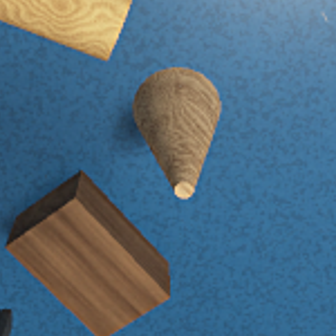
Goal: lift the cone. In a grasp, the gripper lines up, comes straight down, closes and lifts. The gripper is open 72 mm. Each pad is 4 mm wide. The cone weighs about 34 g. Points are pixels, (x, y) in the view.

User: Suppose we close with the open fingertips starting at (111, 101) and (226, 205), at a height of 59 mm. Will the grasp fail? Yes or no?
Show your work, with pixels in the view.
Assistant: Way in: clear.
The fingers overlap it by 22 mm from their tips.
Width at the pads: 18 mm
Once gripped, the pads press on it about 15° from head-on.
Weight: about 34 g
Center of mass: (178, 128), 1 mm horizontally from the middle of where it's gripped
The pads can hold that.
Answer: No
